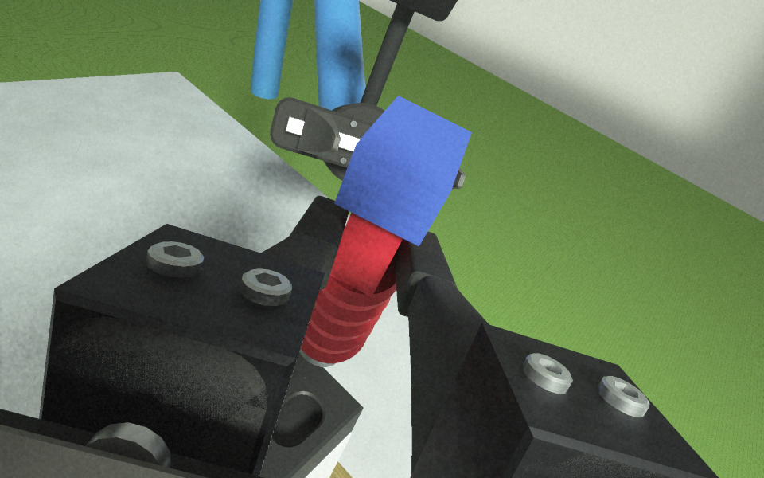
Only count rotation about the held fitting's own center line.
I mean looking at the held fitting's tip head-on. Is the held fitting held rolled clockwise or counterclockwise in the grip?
Counterclockwise
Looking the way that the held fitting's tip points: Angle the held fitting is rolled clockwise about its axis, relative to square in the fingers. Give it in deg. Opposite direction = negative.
10.4
